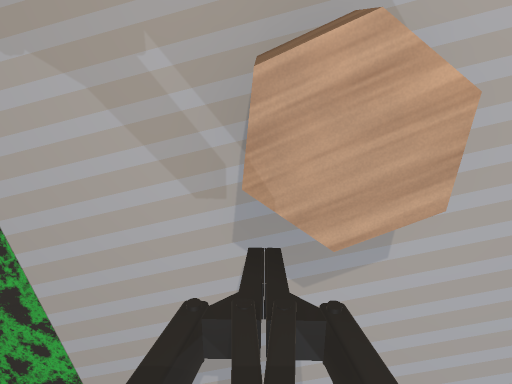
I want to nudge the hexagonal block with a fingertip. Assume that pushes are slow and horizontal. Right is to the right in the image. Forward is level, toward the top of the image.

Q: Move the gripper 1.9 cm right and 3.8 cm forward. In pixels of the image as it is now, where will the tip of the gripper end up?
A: (316, 174)

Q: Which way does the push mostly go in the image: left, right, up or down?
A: up

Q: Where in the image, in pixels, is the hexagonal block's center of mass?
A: (344, 128)

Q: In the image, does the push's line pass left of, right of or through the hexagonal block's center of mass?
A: Through it

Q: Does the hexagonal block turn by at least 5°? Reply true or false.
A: false

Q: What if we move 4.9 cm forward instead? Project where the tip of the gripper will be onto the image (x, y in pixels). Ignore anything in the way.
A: (265, 144)

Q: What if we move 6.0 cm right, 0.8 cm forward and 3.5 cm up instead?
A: (459, 306)

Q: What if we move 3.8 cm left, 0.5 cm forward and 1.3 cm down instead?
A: (174, 236)

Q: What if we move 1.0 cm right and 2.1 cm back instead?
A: (287, 308)
